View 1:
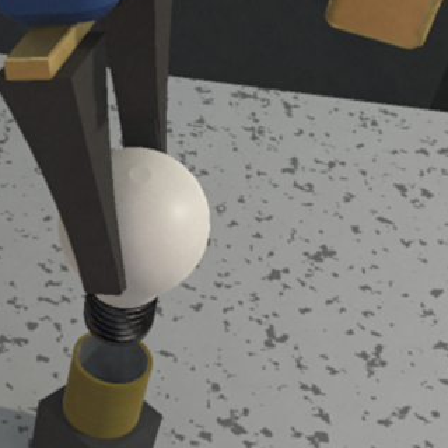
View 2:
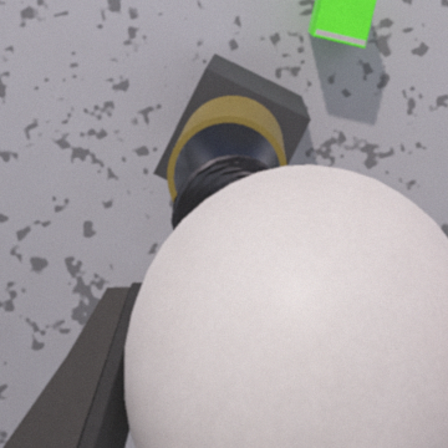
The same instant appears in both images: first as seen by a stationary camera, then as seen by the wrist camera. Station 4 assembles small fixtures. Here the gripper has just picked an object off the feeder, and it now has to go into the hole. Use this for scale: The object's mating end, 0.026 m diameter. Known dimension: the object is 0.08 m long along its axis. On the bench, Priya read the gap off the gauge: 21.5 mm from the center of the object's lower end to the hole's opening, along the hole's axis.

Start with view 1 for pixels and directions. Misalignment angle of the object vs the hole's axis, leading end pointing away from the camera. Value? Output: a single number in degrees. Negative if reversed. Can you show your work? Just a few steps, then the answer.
Leading end at (118, 318)
50 mm back along its center line: (131, 234)
If it were straight, that would be at (142, 212)
The difference has a component of 21.4 px closer to the camera
At about 1.88 px/mm, that's 21.4 / 1.88 = 11.4 mm
Its rear end leans asin(11.4 / 50) = 13° that way, so its leading end points farther from the camera
So: 13
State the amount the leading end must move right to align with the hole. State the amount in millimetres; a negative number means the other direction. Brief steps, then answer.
Leading end at (118, 318), hole at (112, 357)
Gap along the axis ≈ 21.5 mm
Pushed straight in, it lands at (108, 358)
Its miss has a component of 3.8 px left
Scale that way ≈ 2.67 px/mm
Offset = 3.8 / 2.67 = 1.4 mm
So: 1.4
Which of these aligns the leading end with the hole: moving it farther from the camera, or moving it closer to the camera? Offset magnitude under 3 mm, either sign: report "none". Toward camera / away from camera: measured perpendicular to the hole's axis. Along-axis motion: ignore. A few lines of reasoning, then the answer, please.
View 1: leading end at (118, 318), hole at (112, 357)
View 2: leading end at (230, 210), hole at (227, 175)
Let g be the gap along the axis, d the offset away from view 1's camera, and s the offset to the right in view 1
s ≈ -1.4 mm
In view 1 it looks 14.2 mm out along the axis: 0.71 g + 0.71 d = 14.2
In view 2 it looks 1.7 mm across the axis (right is positive): -0.95 d - 0.3 s = 1.7
Solving: g = 21.3 mm, d = -1.3 mm
So: none
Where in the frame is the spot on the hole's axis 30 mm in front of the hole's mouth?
(126, 300)
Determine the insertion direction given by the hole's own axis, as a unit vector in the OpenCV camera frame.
[-0.08, 0.73, 0.68]
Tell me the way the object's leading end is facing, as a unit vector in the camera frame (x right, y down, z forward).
[0.02, 0.58, 0.82]
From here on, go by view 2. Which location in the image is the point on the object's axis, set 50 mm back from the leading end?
(295, 327)
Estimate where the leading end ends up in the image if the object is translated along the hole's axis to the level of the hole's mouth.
(233, 180)
